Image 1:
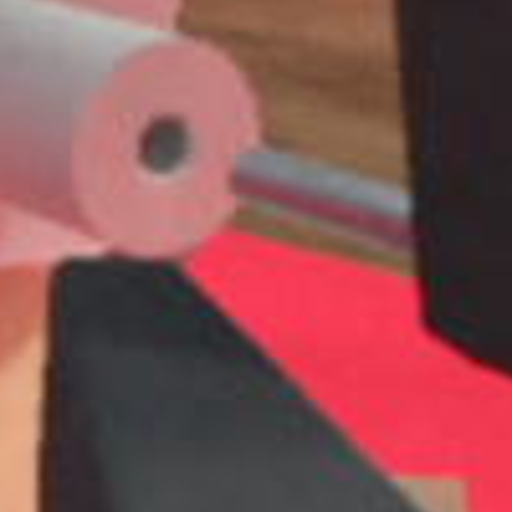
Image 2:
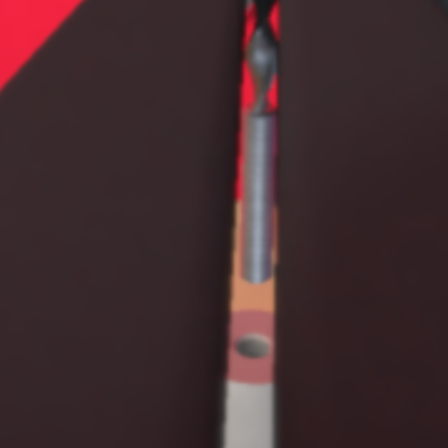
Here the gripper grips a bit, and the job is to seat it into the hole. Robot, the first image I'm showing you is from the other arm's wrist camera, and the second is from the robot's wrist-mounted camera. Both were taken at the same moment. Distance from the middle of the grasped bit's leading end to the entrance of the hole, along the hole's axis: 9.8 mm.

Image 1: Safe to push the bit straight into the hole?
Yes. It's lined up and straight, so push it straight in.
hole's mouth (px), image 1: x=166, y=147
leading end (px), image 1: x=248, y=174
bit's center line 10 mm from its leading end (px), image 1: x=341, y=203
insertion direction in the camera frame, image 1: [-0.43, -0.23, 0.87]
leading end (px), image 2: x=255, y=276
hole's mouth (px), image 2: x=253, y=345
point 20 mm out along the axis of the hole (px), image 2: x=257, y=202
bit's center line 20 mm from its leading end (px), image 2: x=259, y=128
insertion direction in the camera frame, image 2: [-0.02, 0.92, 0.38]
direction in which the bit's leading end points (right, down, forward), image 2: [-0.02, 0.92, 0.38]
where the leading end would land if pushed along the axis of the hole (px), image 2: x=253, y=345
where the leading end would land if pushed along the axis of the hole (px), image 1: x=165, y=147

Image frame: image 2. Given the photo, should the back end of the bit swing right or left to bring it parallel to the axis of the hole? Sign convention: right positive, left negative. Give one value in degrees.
0
